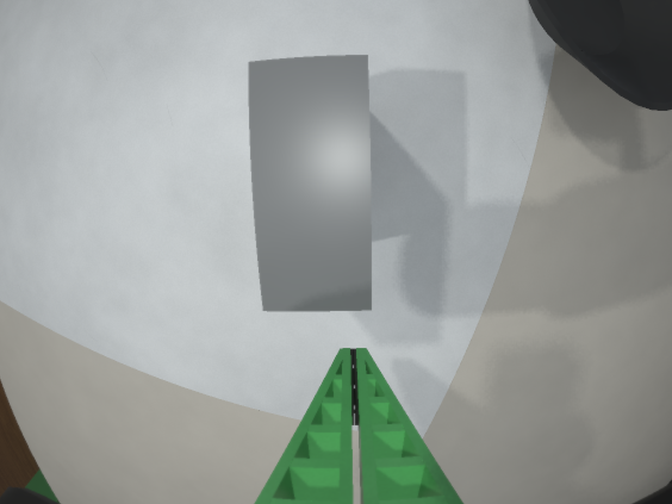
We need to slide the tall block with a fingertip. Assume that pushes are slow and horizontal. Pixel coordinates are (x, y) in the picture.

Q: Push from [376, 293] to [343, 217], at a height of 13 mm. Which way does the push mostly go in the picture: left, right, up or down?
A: up

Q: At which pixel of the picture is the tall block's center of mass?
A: [320, 178]

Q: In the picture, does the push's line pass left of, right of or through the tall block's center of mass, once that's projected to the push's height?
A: Through it

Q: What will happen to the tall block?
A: It slides along with almost no turn.
